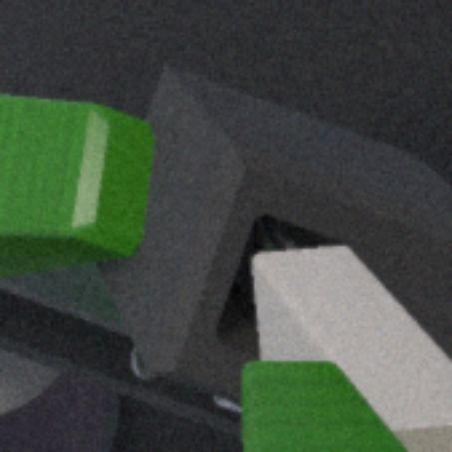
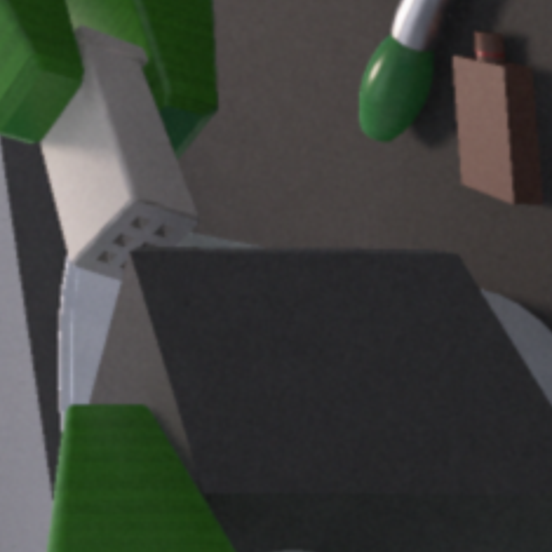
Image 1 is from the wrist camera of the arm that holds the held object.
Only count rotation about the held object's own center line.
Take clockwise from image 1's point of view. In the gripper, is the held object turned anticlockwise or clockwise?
anticlockwise
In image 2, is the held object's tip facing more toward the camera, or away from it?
toward
